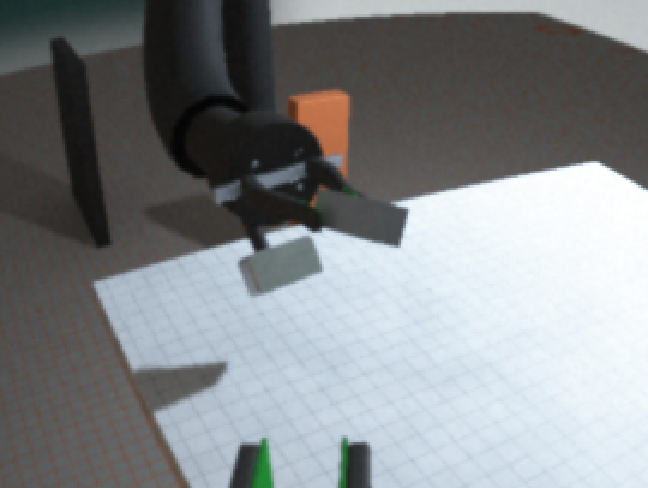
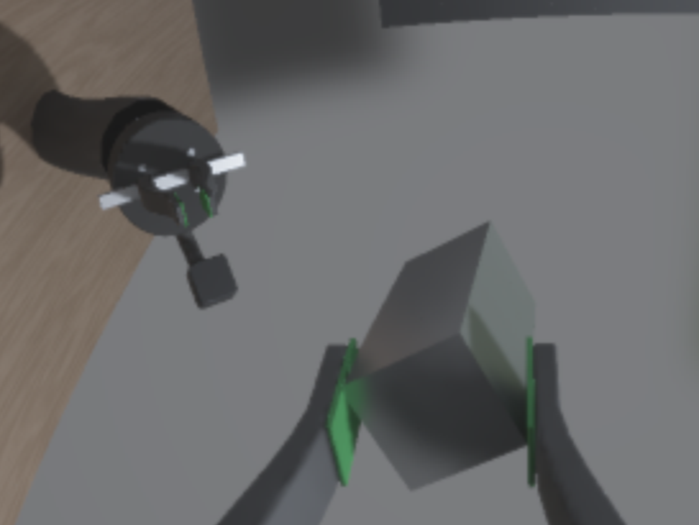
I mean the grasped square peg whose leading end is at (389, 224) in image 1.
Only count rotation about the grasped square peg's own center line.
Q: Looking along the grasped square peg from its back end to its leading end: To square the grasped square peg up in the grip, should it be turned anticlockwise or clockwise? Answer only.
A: Clockwise
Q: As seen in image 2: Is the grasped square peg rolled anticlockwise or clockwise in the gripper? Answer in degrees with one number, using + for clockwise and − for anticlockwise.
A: -26
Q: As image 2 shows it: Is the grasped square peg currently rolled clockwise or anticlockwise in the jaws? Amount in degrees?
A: 26° anticlockwise
